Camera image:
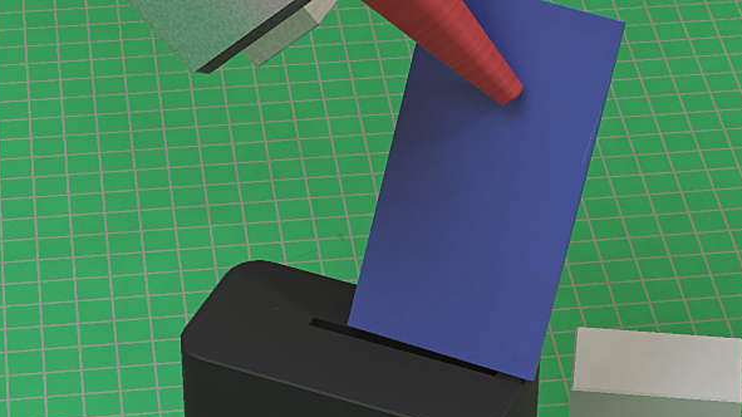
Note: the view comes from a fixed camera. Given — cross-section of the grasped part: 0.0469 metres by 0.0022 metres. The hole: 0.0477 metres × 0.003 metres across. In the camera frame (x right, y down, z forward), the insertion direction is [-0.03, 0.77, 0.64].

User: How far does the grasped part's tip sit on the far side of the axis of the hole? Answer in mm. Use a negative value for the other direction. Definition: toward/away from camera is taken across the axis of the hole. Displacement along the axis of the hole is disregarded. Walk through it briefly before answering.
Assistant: Tip at [439, 353], hole at [403, 346]
Gap along the axis ≈ 1.2 mm
Pushed straight in, it lands at [439, 357]
Its miss has a component of 9.8 px toward the camera
Scale that way ≈ 2.73 px/mm
Offset = 9.8 / 2.73 = 3.6 mm
Final answer: -3.6
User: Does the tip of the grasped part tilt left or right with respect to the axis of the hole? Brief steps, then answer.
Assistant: Tip at [439, 353]
50 mm back along its center line: [491, 147]
If it were straight, that would be at [444, 181]
The difference has a component of 47.7 px right
At about 4.4 px/mm, that's 47.7 / 4.4 = 10.8 mm
Its top leans asin(10.8 / 50) = 12° that way, so its tip points left
Final answer: left
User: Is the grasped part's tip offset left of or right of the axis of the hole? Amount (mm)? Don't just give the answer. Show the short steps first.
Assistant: Tip at [439, 353], hole at [403, 346]
Gap along the axis ≈ 1.2 mm
Pushed straight in, it lands at [439, 357]
Its miss has a component of 36.7 px right
Scale that way ≈ 4.24 px/mm
Offset = 36.7 / 4.24 = 8.7 mm
Final answer: right, 8.7 mm
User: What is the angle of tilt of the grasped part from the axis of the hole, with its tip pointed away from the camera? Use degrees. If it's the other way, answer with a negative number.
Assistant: -29
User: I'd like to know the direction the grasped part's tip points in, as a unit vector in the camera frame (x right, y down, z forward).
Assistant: [-0.24, 0.96, 0.17]
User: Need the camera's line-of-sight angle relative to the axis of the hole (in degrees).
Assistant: 50 deg
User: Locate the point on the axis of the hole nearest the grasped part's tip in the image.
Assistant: [403, 342]
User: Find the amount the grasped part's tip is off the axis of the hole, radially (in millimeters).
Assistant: 9.4 mm
